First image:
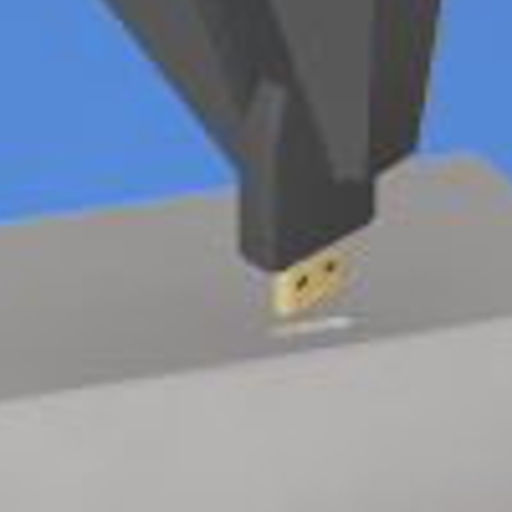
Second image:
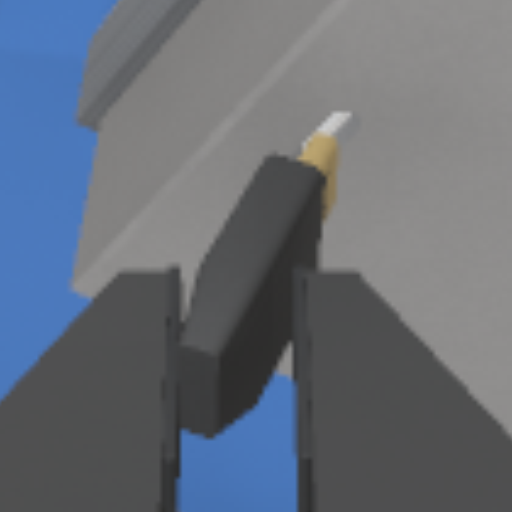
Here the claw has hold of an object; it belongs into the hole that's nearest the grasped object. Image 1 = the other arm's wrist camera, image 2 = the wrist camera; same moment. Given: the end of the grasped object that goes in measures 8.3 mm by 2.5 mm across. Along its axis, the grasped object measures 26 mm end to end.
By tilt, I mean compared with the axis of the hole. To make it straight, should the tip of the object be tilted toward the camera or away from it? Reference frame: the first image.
The tip should be tilted 18.5° toward the camera.

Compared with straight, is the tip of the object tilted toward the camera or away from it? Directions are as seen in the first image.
The tip is tilted 18.5° away from the camera.

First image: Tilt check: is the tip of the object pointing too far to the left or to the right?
left

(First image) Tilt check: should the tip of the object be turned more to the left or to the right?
right

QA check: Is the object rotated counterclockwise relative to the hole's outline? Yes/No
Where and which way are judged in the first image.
Yes
